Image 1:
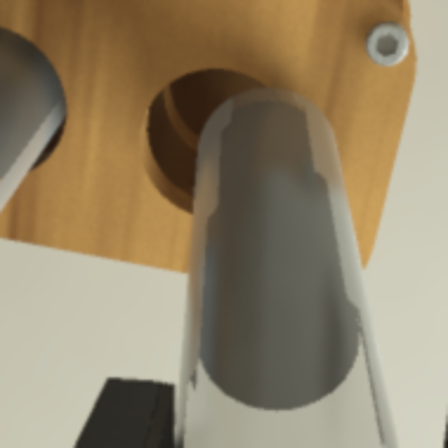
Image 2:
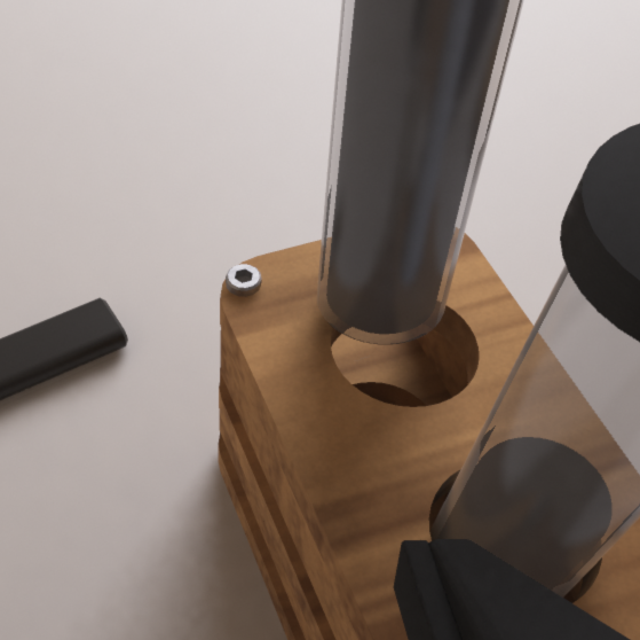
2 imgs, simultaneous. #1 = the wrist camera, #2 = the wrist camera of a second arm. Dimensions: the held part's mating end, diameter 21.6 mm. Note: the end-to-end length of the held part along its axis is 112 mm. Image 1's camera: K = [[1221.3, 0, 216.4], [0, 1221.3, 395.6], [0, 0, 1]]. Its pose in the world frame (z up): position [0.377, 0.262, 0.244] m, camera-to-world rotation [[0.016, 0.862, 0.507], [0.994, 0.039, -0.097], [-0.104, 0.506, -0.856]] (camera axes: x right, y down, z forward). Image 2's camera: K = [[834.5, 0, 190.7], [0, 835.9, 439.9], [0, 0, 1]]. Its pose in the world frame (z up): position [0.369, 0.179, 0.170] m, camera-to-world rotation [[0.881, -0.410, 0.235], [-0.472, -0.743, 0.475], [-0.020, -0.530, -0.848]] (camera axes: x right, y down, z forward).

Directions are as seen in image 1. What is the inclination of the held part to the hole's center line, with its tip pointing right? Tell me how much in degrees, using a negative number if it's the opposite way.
-5.0
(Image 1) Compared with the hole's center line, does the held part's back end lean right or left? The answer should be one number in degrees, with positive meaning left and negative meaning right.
-5.0
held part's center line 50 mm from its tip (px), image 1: (275, 294)
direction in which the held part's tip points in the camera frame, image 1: [0.02, -0.51, 0.86]
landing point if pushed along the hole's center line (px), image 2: (376, 314)
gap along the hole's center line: 3.1 mm
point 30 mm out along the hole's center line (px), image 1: (195, 218)
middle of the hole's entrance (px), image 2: (404, 346)
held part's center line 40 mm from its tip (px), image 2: (416, 84)
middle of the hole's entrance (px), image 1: (217, 146)
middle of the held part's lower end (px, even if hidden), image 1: (267, 153)
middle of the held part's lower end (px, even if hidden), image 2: (379, 302)
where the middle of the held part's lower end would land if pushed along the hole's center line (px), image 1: (268, 147)
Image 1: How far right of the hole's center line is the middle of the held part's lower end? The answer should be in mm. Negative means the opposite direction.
7.9
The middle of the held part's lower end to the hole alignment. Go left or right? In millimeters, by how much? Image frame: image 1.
left, 7.9 mm
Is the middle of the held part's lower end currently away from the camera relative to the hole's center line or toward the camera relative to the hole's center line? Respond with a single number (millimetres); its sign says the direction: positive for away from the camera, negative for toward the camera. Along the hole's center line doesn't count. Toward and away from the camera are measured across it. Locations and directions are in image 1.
-2.1
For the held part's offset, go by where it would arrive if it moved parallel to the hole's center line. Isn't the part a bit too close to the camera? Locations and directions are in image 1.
Yes
